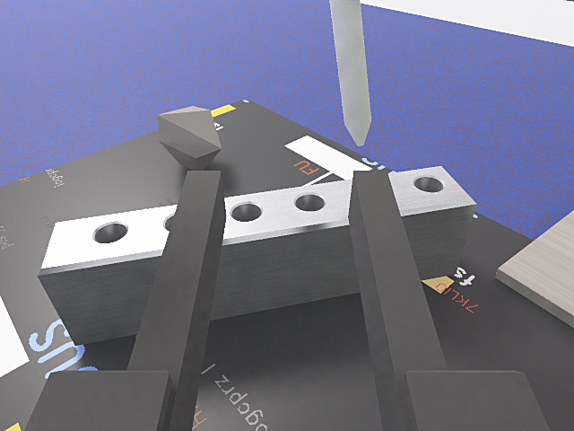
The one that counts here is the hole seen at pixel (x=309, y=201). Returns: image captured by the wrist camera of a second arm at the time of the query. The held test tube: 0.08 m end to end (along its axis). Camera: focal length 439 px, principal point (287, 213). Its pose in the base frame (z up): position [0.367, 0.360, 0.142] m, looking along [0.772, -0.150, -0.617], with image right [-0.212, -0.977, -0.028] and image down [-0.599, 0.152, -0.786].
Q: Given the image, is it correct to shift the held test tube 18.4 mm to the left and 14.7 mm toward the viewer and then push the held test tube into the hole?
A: No. Tilt the held test tube's top 9.8° to the right and 11.0° toward the viewer, pivoting on its bottom. Then make that move, and push it straight in.

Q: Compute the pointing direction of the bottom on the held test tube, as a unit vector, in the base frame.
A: [-0.23, -0.10, -0.97]

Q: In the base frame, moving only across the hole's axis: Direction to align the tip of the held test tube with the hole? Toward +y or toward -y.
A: +y

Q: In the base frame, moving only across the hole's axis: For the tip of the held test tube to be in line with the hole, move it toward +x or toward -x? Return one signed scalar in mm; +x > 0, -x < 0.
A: -8.1

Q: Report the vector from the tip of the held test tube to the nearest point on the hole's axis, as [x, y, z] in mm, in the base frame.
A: [-8.1, 22.1, 0.0]
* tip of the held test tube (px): (360, 145)
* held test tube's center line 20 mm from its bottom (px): (354, 93)
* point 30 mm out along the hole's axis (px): (310, 132)
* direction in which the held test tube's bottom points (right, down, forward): [0.18, 0.88, 0.43]

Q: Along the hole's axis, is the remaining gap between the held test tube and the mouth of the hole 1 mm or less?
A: no
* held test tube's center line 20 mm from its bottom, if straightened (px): (364, 95)
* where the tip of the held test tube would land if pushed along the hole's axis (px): (357, 182)
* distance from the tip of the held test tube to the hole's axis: 23.6 mm
